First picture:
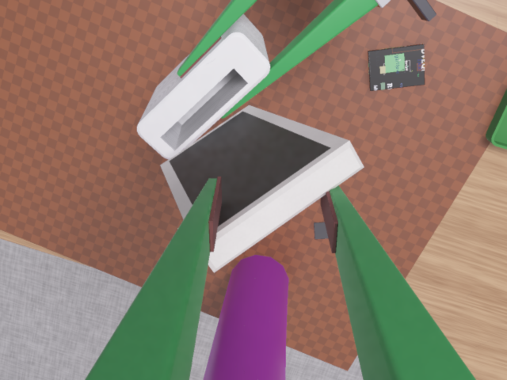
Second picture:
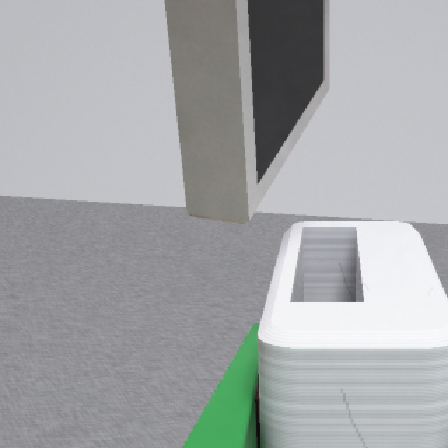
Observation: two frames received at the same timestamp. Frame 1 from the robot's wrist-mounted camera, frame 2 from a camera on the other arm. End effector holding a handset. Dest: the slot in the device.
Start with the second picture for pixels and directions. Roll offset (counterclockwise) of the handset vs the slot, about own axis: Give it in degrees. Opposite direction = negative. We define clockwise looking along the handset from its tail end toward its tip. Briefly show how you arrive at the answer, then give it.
Across its tip, its midline runs from (248, 147) to (288, 151)
Matched to the slot, that would run from (247, 149) to (288, 149)
So it's rolled about 12° clockwise
=> -12
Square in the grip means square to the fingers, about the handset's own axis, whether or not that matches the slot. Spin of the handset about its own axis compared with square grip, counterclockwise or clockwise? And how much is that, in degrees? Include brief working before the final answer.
Across its tip, its midline runs from (248, 147) to (288, 151)
Square in the fingers, that would run from (254, 143) to (282, 156)
So it's rolled about 32° counterclockwise
=> 32° counterclockwise
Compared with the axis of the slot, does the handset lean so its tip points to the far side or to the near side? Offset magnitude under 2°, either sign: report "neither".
far side
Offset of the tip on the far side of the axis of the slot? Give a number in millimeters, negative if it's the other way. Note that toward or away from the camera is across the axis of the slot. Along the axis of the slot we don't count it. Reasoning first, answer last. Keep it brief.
The second picture: tip at (268, 149), slot at (328, 258)
The first picture: tip at (209, 142), slot at (203, 111)
Let g be the gap along the axis, d the offset away from the second picture's camera, and s the offset to the right in the second picture
s ≈ -10.8 mm
In the second picture it looks 19.7 mm out along the axis: 0.97 g + 0.23 d + 0.01 s = 19.7
In the first picture it looks 15.7 mm out along the axis: 0.32 g + 0.8 d - 0.51 s = 15.7
Solving: g = 19.2 mm, d = 5.1 mm
=> 5.1
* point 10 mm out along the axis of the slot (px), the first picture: (202, 116)
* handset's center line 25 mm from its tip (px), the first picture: (218, 150)
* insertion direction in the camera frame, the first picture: [-0.03, -0.46, 0.89]
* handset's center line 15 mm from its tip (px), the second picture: (264, 68)
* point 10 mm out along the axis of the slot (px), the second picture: (328, 204)
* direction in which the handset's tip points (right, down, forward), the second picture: [0.00, 0.80, 0.59]
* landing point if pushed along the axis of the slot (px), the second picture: (270, 252)
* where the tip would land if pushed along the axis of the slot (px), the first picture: (211, 129)
